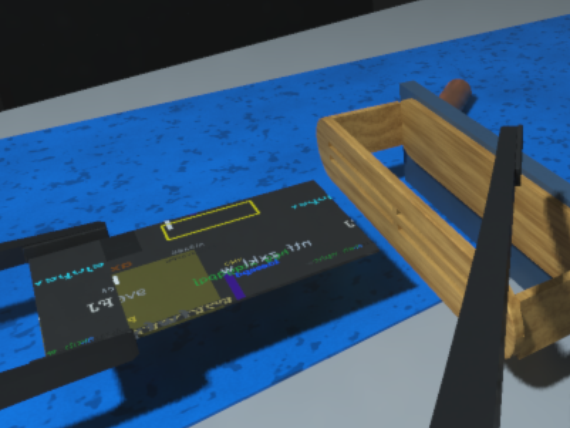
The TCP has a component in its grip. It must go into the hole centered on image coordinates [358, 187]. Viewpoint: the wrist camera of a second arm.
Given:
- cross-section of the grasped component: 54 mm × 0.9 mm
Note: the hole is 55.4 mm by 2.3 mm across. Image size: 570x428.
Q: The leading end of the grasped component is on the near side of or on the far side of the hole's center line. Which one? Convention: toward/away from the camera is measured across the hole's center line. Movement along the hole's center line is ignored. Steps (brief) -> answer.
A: Leading end at (344, 212), hole at (358, 187)
Gap along the axis ≈ 9.5 mm
Pushed straight in, it lands at (371, 204)
Its miss has a component of 6.9 px to the near side
Scale that way ≈ 0.92 px/mm
Offset = 6.9 / 0.92 = 7.5 mm
Answer: near side

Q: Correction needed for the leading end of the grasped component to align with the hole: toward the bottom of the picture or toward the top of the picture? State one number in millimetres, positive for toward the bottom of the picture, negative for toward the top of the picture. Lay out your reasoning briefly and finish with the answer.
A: Leading end at (344, 212), hole at (358, 187)
Gap along the axis ≈ 9.5 mm
Pushed straight in, it lands at (371, 204)
Its miss has a component of 19.9 px toward the bottom of the picture
Scale that way ≈ 2.87 px/mm
Offset = 19.9 / 2.87 = 6.9 mm
Answer: -6.9

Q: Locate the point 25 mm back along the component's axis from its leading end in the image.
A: (269, 236)

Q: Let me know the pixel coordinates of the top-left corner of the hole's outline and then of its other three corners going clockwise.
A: (329, 154), (392, 219), (393, 225), (330, 160)

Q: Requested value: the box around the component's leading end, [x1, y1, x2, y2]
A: [315, 181, 378, 249]

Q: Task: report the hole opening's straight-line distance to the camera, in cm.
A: 25.6 cm

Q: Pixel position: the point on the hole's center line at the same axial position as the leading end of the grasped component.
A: (332, 194)

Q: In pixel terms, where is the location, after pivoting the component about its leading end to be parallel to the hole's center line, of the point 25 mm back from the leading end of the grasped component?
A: (268, 235)
